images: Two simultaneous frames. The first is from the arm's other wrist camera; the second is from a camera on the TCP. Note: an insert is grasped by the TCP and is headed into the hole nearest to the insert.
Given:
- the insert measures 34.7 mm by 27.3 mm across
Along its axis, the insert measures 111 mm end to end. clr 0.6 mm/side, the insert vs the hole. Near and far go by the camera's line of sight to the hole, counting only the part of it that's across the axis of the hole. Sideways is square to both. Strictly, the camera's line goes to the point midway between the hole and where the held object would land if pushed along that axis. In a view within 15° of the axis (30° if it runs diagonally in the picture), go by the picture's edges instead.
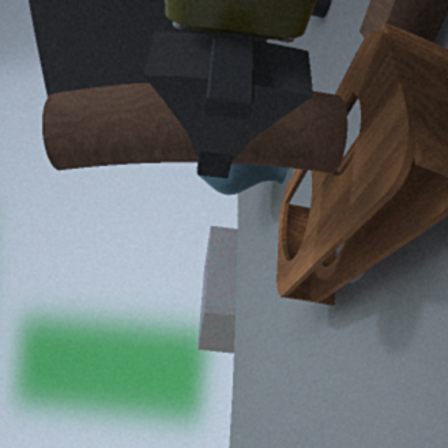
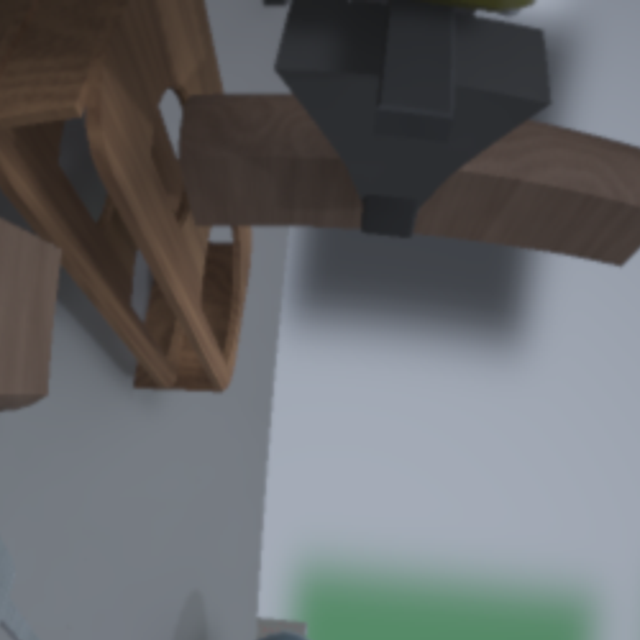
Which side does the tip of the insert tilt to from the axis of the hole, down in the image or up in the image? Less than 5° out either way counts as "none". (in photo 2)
none

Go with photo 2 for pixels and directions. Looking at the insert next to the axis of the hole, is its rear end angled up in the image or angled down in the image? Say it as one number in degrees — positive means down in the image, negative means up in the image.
-1.4

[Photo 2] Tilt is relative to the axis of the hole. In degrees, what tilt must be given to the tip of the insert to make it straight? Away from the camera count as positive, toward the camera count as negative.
+5.0°

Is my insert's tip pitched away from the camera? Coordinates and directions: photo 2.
No.

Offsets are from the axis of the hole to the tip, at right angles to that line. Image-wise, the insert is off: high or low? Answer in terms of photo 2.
Low

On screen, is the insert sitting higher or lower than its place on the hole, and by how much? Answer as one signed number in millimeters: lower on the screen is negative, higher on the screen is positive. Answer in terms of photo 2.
-1.3 mm

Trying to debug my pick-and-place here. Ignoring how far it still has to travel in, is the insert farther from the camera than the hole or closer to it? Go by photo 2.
Farther

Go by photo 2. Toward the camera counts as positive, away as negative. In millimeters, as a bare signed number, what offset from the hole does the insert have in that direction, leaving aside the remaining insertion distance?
-1.4
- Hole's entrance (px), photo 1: (342, 133)
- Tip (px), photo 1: (333, 133)
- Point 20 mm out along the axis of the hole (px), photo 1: (294, 122)
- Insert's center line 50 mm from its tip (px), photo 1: (209, 122)
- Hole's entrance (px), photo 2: (176, 158)
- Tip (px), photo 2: (192, 163)
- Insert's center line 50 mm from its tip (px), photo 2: (406, 169)
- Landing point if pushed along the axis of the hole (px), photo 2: (178, 163)
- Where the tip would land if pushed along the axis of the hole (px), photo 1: (340, 135)
